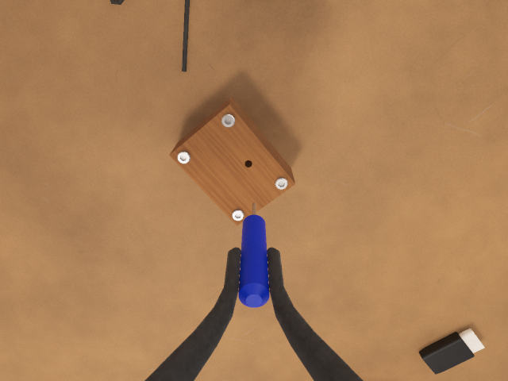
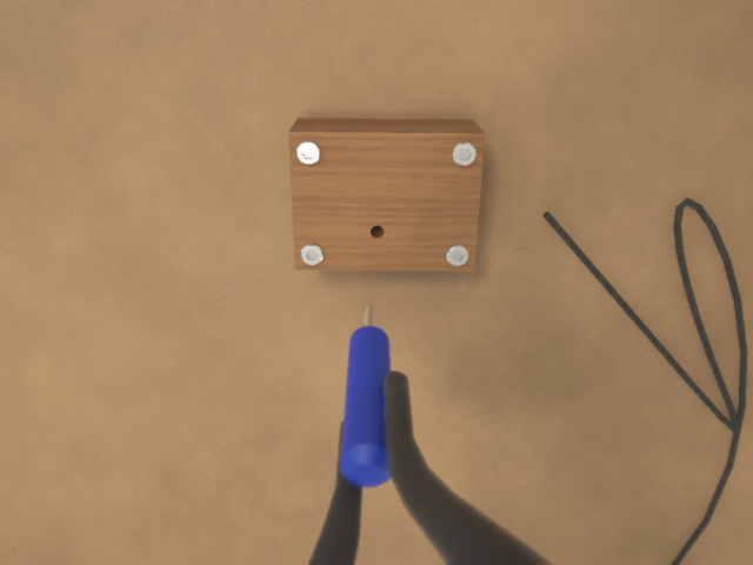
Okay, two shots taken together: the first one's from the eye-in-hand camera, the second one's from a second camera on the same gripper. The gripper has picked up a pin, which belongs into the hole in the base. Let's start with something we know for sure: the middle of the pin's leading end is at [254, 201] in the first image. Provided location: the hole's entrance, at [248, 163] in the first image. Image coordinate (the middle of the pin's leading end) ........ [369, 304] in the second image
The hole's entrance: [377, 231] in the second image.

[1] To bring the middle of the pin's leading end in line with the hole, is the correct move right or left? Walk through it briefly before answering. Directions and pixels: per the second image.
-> Tip at [369, 304], hole at [377, 231]
Gap along the axis ≈ 45.2 mm
Pushed straight in, it lands at [370, 238]
Its miss has a component of 6.4 px left
Scale that way ≈ 3.36 px/mm
Offset = 6.4 / 3.36 = 1.9 mm
Answer: Right
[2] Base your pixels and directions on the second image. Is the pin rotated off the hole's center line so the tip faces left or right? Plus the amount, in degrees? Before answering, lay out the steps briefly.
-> Tip at [369, 304]
50 mm back along its center line: [368, 438]
If it were straight, that would be at [368, 438]
The difference has a component of 0.0 px right
At about 6.25 px/mm, that's 0.0 / 6.25 = 0.0 mm
Its rear end leans asin(0.0 / 50) = 0° that way
Answer: 0 degrees
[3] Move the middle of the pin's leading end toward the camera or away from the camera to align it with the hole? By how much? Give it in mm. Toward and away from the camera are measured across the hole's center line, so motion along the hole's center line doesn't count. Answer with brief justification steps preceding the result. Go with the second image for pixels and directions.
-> The second image: tip at [369, 304], hole at [377, 231]
The first image: tip at [254, 201], hole at [248, 163]
Let g be the gap along the axis, d the offset away from the second image's camera, and s the offset to the right in the second image
s ≈ -1.9 mm
In the second image it looks 16.7 mm out along the axis: 0.32 g + 0.95 d + 0.01 s = 16.7
In the first image it looks 15.5 mm out along the axis: 0.34 g - 0.63 d - 0.7 s = 15.5
Solving: g = 45.7 mm, d = 2.2 mm
Answer: 2.2 mm toward
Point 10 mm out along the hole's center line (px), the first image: [248, 170]
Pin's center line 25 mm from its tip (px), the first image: [254, 233]
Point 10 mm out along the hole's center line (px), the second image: [377, 243]
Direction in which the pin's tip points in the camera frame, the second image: [0.00, -0.41, 0.91]
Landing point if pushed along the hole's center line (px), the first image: [253, 164]
